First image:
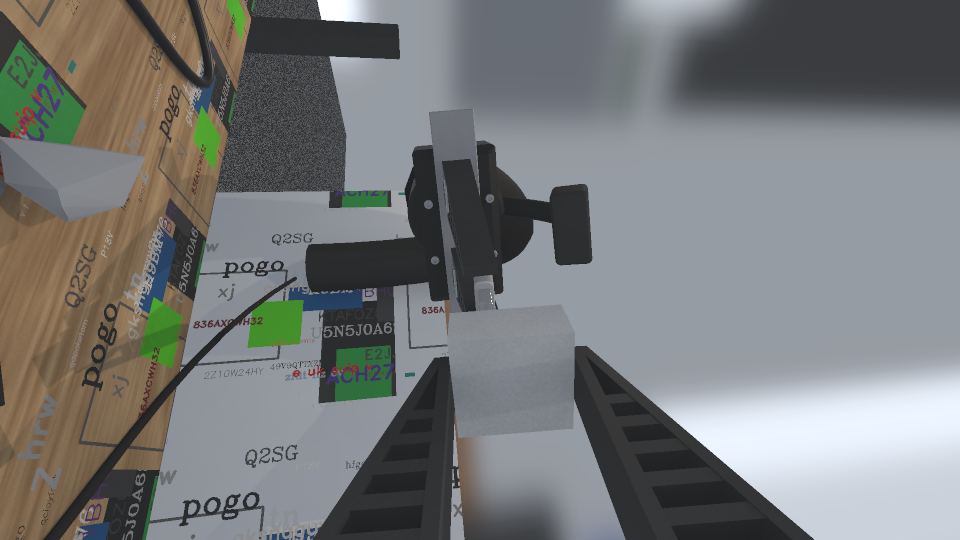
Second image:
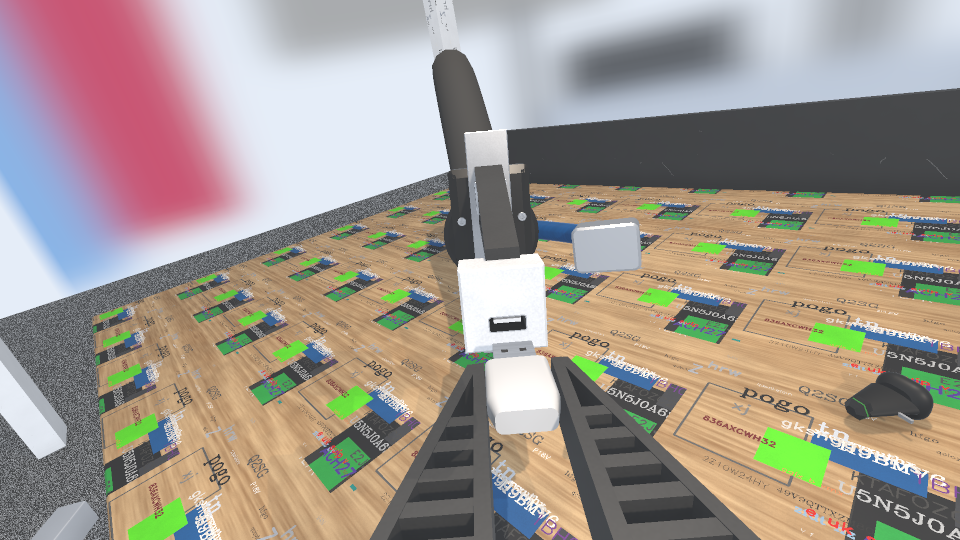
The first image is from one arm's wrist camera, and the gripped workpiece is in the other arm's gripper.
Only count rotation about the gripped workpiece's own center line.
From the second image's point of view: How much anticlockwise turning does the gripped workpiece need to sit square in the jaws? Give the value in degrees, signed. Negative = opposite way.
0
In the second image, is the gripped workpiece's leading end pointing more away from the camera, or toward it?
Away
